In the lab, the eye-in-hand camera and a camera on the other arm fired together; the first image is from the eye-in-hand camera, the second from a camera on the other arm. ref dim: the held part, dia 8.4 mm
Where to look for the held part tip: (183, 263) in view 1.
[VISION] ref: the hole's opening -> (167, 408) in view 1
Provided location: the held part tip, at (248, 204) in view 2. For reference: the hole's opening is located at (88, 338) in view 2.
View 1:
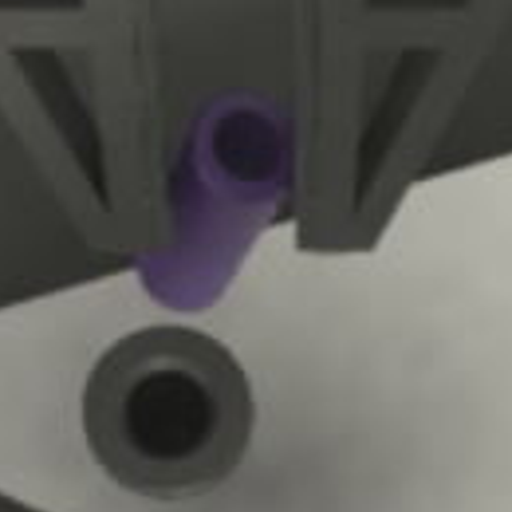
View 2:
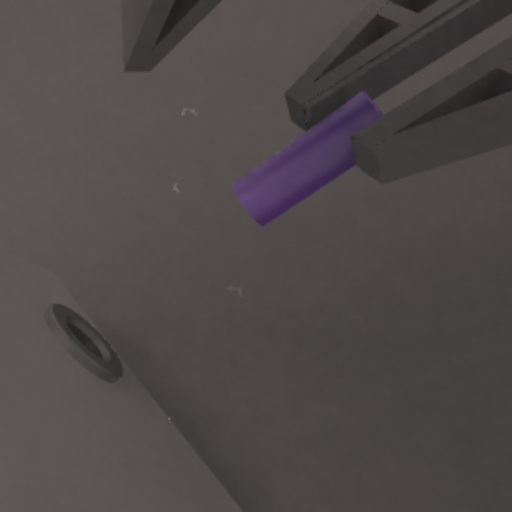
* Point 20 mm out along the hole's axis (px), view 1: (154, 335)
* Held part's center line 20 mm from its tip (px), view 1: (239, 160)
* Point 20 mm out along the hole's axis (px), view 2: (169, 257)
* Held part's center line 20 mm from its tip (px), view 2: (365, 123)
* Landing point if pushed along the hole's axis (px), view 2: (97, 351)
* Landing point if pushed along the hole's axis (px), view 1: (200, 404)
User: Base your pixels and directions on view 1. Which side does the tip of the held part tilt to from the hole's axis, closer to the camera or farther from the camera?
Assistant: Farther
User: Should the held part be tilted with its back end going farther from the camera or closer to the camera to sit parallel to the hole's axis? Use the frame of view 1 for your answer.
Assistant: Farther
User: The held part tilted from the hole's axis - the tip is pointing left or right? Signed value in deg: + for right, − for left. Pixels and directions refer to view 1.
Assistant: -14
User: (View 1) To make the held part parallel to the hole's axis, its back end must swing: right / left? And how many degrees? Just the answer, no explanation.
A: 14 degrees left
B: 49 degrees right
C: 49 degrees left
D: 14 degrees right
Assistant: A
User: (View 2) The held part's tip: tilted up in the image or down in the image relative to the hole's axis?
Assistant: Up
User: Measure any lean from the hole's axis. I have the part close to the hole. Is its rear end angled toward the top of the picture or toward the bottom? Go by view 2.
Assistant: Bottom
